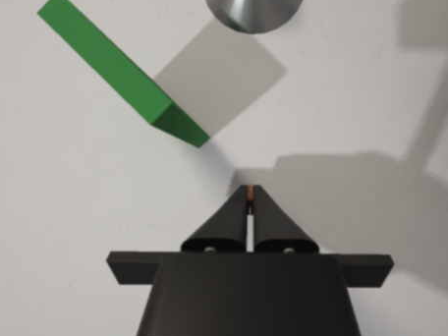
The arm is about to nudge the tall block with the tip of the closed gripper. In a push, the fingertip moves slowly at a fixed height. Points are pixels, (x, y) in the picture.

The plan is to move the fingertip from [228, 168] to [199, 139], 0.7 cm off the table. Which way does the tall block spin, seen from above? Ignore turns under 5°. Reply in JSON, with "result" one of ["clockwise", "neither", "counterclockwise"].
{"result": "neither"}
